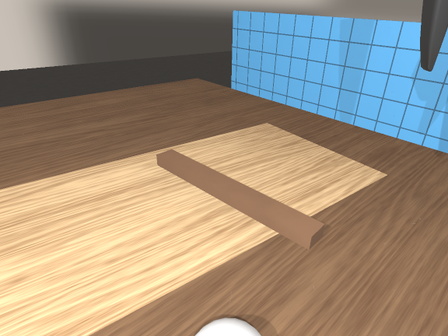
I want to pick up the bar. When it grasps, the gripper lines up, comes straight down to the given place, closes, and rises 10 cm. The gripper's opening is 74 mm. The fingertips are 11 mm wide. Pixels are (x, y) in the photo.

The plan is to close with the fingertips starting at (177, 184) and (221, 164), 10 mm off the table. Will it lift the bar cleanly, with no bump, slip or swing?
Yes.
